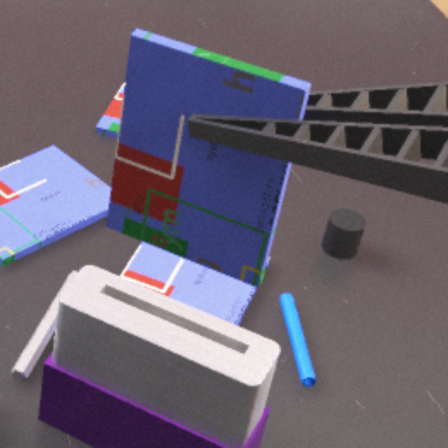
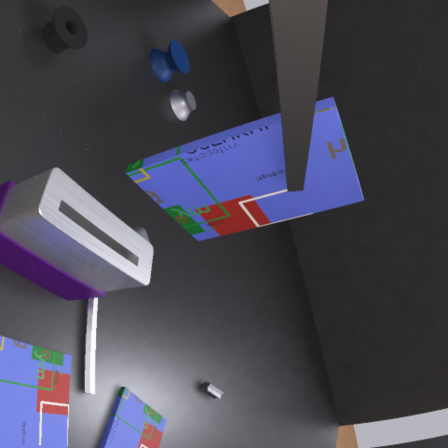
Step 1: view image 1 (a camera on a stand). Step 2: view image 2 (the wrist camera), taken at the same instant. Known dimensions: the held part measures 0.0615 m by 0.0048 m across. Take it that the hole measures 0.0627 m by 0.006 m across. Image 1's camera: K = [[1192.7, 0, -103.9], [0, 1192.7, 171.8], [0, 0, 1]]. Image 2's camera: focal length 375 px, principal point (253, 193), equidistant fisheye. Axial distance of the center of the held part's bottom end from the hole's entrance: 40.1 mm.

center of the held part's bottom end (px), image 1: (182, 253)
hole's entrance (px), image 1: (172, 318)
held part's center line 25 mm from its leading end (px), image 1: (191, 202)
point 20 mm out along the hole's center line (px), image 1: (179, 281)
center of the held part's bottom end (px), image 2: (166, 207)
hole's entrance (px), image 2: (102, 236)
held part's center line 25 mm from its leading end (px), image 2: (213, 194)
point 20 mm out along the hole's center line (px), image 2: (131, 229)
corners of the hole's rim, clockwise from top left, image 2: (61, 199), (138, 257), (137, 266), (58, 210)
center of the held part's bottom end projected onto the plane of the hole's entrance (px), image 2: (103, 224)
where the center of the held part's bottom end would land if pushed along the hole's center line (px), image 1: (167, 329)
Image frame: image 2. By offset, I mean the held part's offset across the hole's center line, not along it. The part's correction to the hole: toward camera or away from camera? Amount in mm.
Toward camera, 4 mm.
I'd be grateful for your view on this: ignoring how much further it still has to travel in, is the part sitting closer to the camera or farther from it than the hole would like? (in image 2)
farther
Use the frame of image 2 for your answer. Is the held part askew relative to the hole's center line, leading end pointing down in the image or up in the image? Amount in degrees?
1 degree down
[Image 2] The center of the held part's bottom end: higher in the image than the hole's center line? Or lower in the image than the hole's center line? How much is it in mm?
6 mm higher
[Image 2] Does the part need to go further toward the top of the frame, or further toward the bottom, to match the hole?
Further toward the bottom
